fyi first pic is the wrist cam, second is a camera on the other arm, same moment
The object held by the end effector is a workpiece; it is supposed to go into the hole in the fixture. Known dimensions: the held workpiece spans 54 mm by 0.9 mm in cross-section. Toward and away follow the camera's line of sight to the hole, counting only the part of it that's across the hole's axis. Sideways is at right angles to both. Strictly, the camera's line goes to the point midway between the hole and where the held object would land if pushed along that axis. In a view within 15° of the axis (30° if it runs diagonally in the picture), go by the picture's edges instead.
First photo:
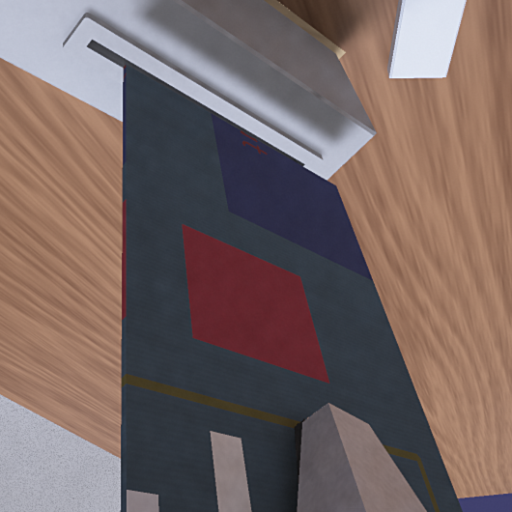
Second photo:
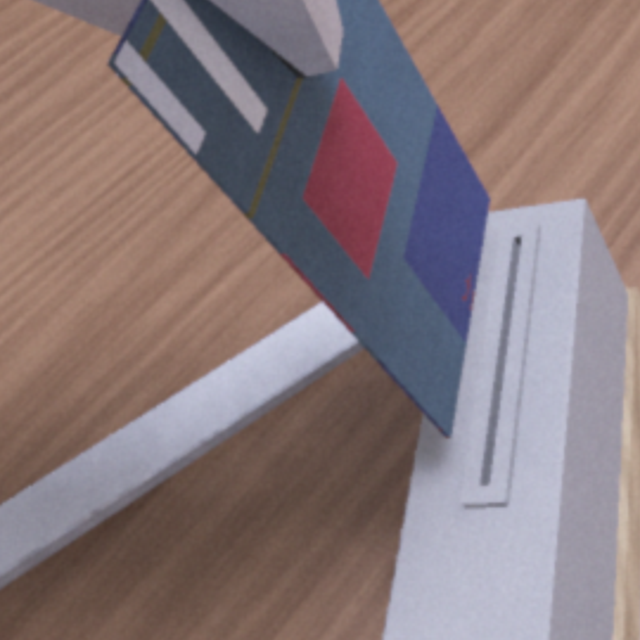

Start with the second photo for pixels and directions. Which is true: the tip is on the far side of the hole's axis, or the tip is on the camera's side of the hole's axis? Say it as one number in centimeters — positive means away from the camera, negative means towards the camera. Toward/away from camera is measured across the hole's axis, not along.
0.60
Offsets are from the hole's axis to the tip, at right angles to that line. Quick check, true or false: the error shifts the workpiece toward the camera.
False
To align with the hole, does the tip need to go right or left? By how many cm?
Right, 0.04 cm
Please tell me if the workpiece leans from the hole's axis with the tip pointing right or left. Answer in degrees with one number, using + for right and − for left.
-0.5
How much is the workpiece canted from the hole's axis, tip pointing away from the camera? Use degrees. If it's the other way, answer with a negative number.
-0.2
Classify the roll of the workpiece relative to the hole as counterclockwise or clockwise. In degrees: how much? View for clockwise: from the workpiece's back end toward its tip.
0.0°
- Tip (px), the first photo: (241, 132)
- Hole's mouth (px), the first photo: (207, 111)
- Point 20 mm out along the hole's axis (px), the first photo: (218, 173)
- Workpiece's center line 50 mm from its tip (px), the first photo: (293, 350)
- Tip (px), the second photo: (470, 308)
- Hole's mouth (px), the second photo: (502, 349)
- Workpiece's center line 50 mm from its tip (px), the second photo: (343, 122)
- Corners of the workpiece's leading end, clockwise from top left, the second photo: (486, 205), (490, 204), (452, 431), (448, 432)
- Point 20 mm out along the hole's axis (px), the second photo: (462, 292)
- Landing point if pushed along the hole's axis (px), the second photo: (486, 331)
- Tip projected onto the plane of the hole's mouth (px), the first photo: (236, 109)
